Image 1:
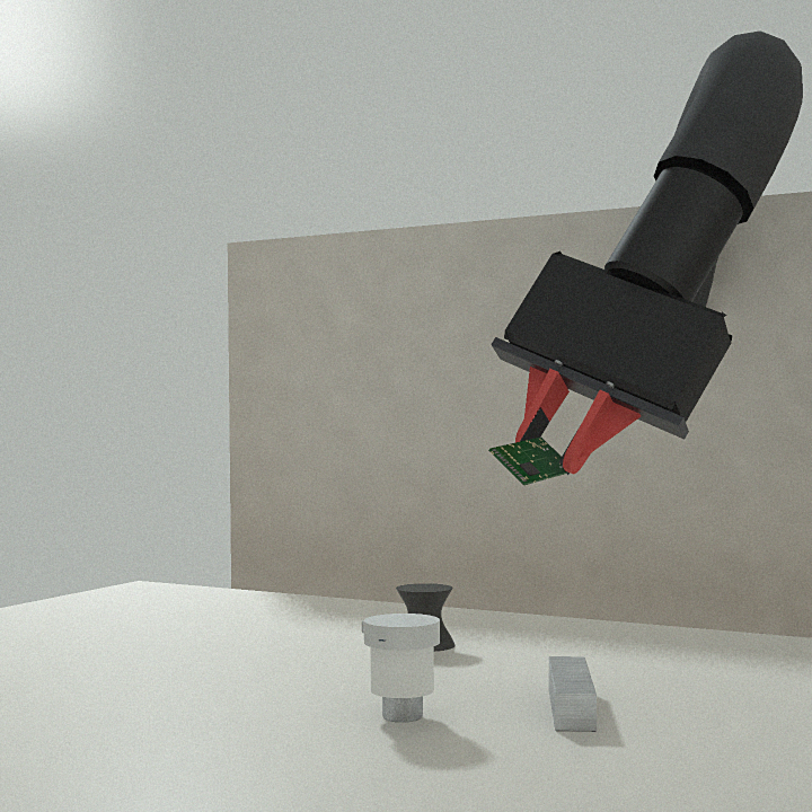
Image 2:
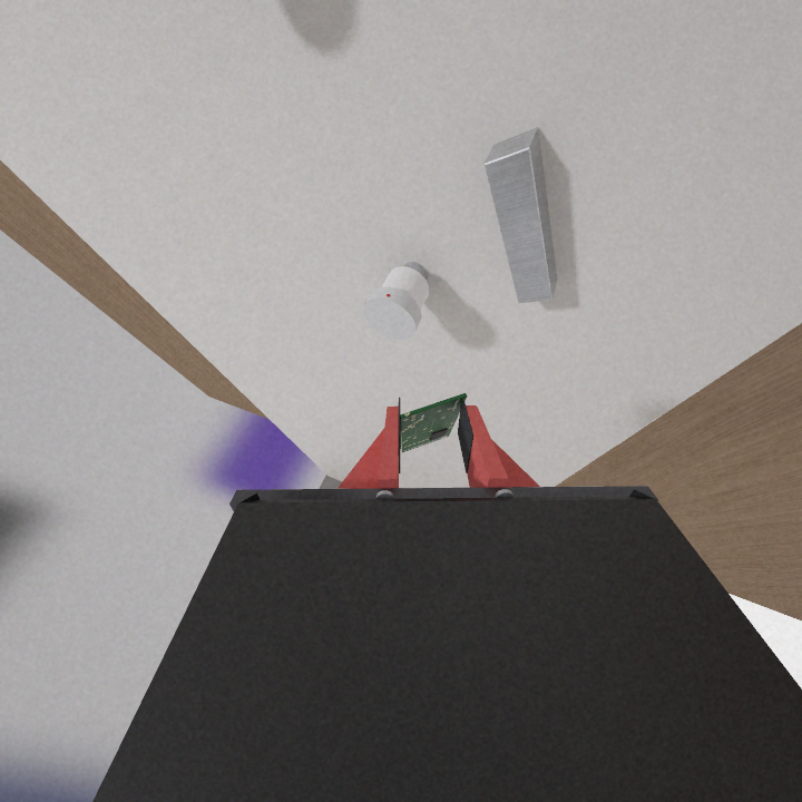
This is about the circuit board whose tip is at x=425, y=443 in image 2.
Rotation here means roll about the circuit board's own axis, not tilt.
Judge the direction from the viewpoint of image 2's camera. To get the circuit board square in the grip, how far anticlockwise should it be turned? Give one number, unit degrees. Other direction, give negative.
-19

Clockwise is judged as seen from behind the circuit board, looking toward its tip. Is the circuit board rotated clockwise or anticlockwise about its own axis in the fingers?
Anticlockwise

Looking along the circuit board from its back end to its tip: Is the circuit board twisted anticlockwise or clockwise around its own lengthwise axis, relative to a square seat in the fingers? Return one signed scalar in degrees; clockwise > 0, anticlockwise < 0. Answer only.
-19
